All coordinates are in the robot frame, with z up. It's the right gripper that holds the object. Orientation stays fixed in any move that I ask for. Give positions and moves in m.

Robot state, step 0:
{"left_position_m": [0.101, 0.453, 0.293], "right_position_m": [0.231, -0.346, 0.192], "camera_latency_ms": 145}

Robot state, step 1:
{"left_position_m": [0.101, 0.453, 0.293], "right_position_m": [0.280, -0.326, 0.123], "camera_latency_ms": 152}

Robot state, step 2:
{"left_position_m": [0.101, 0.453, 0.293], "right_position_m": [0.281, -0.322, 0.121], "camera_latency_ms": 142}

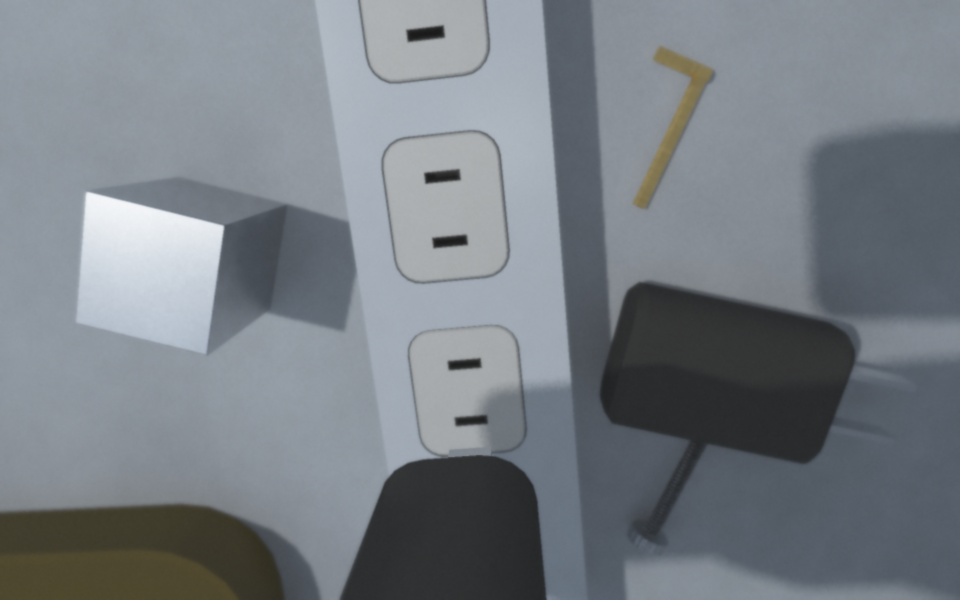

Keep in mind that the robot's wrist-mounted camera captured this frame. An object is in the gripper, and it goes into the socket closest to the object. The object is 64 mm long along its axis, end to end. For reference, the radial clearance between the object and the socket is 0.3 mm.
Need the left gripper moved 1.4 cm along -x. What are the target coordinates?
[0.087, 0.453, 0.293]

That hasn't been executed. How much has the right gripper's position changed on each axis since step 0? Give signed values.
[0.050, 0.024, -0.071]

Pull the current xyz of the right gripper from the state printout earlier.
[0.281, -0.322, 0.121]
